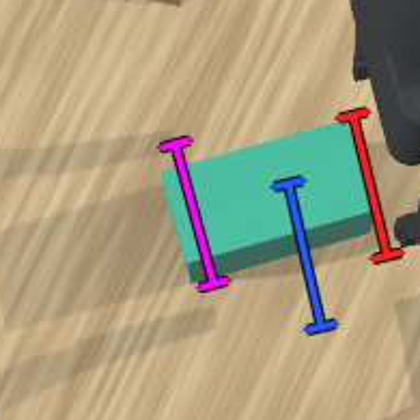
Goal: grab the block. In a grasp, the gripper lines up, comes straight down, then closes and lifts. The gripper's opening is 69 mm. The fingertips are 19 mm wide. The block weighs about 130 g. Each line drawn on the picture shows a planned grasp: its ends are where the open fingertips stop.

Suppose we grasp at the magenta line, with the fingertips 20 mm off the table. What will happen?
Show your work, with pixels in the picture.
Open fingertips: [175, 144] and [213, 284]
Way in: clear.
The fingers overlap it by 18 mm from their tips.
Width at the pads: 44 mm
Once gripped, the pads press on it head-on.
Weight: about 130 g
Center of mass: [267, 203], 35 mm horizontally from the middle of where it's gripped
The pads can hold that.
Answer: It's held firmly, and lifts cleanly.
